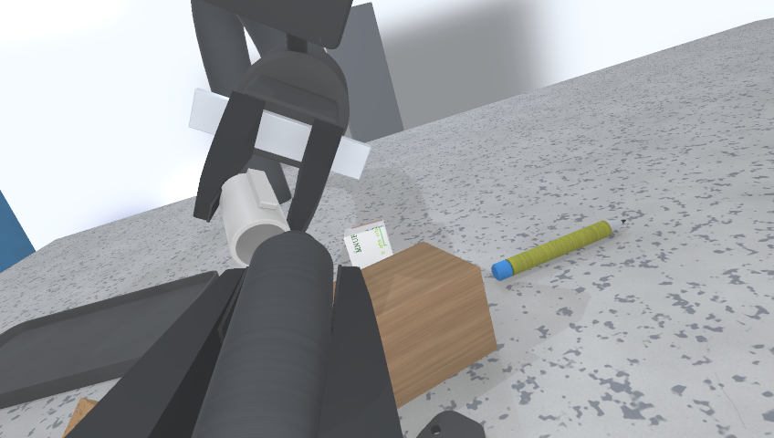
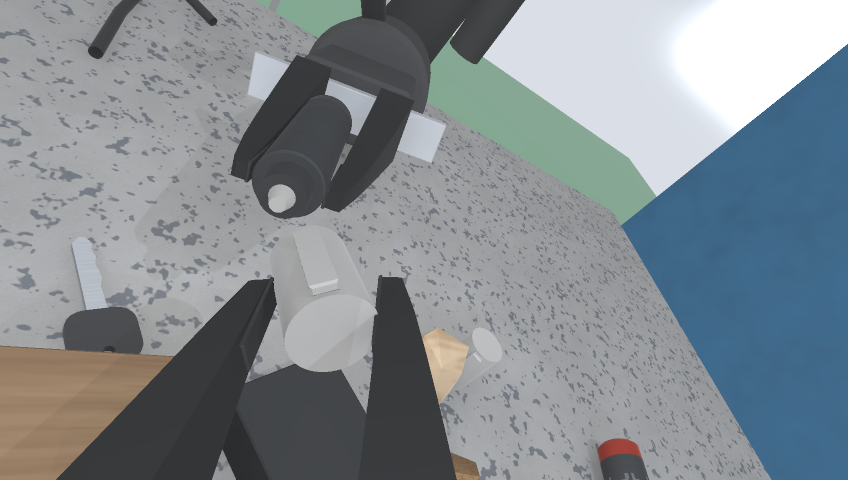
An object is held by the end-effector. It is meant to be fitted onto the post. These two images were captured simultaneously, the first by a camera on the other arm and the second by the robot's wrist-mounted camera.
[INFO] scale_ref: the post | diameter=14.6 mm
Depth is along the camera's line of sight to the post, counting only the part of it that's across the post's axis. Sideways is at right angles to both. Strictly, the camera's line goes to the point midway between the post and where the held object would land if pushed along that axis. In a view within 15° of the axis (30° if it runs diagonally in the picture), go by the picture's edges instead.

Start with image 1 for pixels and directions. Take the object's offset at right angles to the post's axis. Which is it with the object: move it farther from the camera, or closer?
Move it closer to the camera, 10.0 mm.
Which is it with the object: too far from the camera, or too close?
Too far from the camera, 10.0 mm.
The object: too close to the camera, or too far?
Too far
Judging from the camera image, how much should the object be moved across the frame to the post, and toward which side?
9.3 mm toward the right
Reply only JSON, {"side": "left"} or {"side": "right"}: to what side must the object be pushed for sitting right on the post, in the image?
{"side": "right"}
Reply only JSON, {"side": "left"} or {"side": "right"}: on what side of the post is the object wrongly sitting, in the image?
{"side": "left"}
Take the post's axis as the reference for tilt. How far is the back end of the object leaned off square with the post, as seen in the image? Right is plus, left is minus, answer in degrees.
-20°
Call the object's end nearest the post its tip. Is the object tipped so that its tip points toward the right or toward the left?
Its tip points toward the right.
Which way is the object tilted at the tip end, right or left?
Right
